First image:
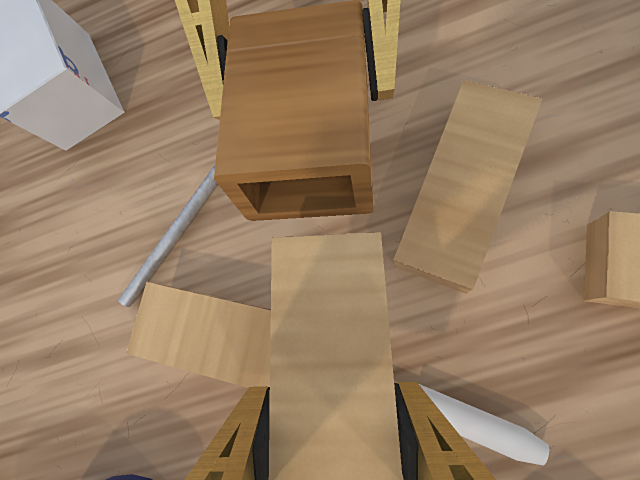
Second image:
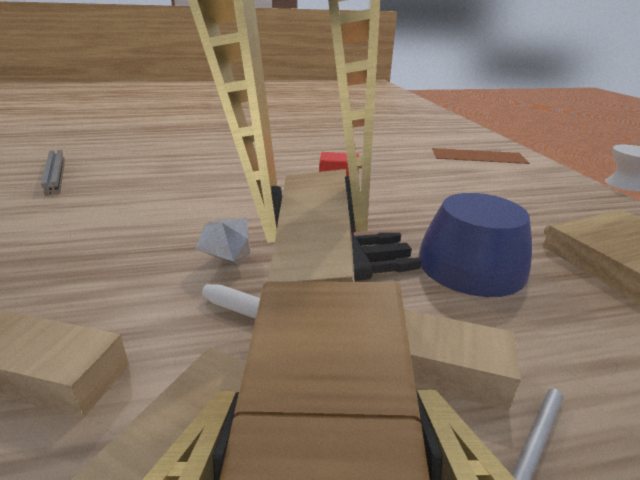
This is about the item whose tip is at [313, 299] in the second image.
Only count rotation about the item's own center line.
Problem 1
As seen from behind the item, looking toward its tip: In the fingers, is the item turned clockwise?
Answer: no
